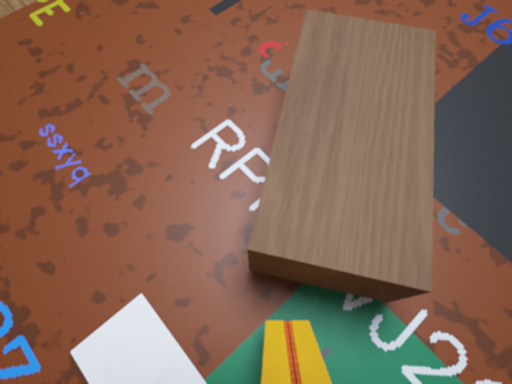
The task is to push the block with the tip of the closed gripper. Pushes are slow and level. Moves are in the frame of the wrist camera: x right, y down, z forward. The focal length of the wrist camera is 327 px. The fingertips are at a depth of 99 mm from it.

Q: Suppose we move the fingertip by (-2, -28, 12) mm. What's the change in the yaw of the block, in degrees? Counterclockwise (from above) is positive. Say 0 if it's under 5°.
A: -7

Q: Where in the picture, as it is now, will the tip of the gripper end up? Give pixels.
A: (277, 238)

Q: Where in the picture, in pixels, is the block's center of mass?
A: (344, 146)
